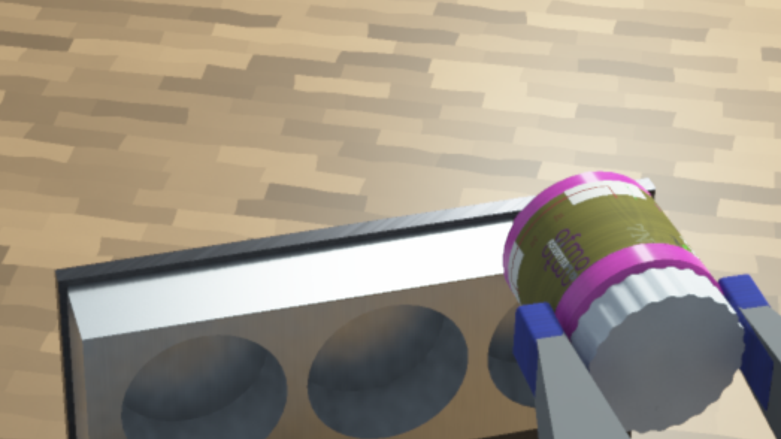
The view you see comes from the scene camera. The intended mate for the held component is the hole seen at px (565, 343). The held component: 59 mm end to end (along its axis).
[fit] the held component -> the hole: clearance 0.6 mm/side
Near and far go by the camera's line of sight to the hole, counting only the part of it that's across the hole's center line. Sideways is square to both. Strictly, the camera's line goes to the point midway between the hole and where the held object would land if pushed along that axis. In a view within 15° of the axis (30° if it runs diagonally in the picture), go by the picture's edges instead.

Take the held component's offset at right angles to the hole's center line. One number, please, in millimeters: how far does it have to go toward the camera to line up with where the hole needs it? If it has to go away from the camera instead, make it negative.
-34.9 mm
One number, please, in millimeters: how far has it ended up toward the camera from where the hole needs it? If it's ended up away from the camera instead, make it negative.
+34.9 mm
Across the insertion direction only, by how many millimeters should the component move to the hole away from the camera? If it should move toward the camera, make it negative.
+34.9 mm
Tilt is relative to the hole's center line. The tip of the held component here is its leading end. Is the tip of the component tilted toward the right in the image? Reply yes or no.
no
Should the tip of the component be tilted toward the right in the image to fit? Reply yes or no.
yes
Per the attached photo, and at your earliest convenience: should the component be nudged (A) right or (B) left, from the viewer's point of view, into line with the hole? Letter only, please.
B
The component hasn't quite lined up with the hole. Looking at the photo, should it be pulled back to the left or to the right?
It should be pulled back to the left.
